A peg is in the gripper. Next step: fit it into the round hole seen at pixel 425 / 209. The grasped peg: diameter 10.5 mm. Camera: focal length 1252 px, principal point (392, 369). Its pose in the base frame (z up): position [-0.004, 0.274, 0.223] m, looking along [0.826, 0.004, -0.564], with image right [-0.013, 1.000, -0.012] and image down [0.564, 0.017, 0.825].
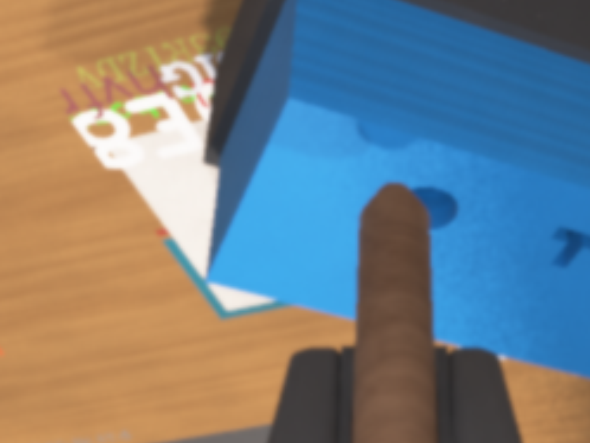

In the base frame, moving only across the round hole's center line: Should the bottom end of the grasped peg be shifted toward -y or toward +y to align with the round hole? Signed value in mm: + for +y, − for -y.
5.2
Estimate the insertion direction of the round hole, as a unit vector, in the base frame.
[0.00, 0.00, -1.00]
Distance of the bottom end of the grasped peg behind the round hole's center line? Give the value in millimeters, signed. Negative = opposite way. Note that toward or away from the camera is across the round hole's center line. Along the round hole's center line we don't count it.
-13.6
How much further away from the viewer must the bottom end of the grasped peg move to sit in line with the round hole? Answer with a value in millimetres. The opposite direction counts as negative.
13.6
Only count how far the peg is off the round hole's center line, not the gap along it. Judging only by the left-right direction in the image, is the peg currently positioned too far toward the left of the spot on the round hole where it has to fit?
Yes
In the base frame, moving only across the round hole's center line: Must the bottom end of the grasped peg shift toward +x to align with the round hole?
yes
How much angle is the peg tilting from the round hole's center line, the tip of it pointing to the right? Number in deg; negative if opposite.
-1
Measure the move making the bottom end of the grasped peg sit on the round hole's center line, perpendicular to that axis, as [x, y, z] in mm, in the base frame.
[13.4, 5.2, 0.0]
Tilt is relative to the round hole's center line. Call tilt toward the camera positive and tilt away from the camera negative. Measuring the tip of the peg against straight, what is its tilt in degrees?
-12°
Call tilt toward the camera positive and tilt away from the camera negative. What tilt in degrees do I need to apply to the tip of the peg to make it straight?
+12°
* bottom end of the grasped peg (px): (394, 196)
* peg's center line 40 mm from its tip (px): (394, 384)
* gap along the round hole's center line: 9.5 mm
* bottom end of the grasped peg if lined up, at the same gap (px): (425, 254)
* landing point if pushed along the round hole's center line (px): (395, 150)
